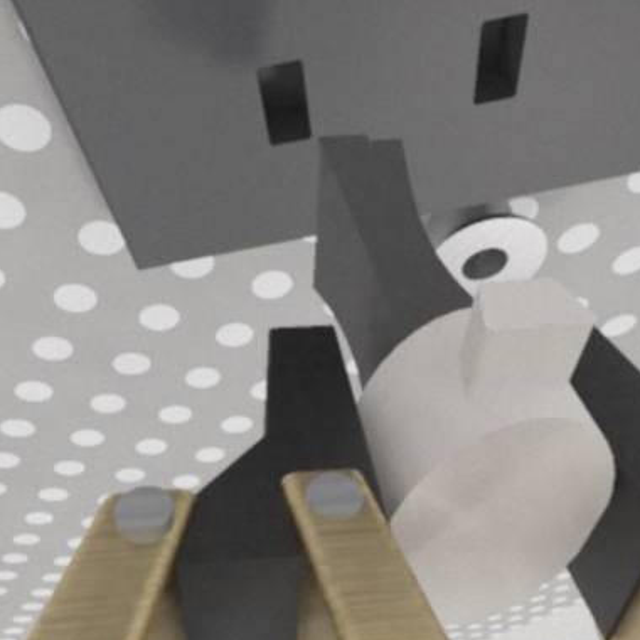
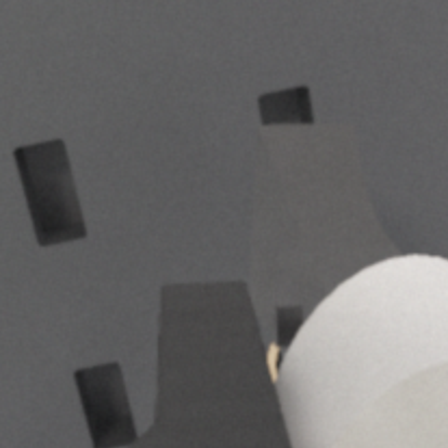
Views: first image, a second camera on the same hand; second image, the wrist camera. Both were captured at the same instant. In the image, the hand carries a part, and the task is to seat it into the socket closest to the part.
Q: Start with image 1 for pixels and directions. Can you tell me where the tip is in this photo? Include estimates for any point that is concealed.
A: (337, 180)
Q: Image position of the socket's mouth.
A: (285, 105)
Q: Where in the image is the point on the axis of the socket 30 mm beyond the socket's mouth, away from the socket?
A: (308, 207)
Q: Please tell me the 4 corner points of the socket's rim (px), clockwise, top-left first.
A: (255, 68), (302, 58), (312, 138), (270, 146)
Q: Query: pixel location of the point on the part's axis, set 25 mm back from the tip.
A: (372, 263)
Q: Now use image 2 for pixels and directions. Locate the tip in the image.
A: (283, 183)
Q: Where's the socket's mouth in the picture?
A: (290, 142)
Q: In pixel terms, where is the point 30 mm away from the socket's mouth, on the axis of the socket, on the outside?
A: (331, 178)
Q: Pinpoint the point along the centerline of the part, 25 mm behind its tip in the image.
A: (316, 264)
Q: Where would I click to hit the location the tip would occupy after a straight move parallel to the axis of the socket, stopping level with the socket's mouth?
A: (256, 152)
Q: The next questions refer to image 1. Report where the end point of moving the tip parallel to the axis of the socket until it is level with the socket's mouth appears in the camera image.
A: (315, 96)
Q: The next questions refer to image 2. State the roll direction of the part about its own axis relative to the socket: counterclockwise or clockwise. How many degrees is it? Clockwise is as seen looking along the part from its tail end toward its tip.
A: 11° clockwise
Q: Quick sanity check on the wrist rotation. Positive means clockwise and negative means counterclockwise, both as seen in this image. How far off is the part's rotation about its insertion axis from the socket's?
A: 11°
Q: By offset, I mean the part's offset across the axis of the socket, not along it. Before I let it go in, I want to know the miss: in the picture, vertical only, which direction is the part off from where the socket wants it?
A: Down
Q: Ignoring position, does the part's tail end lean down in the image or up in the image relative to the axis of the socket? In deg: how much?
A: 11° down
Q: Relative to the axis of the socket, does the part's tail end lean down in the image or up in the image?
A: down
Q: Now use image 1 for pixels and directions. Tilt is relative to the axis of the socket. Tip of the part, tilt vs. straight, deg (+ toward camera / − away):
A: -10°
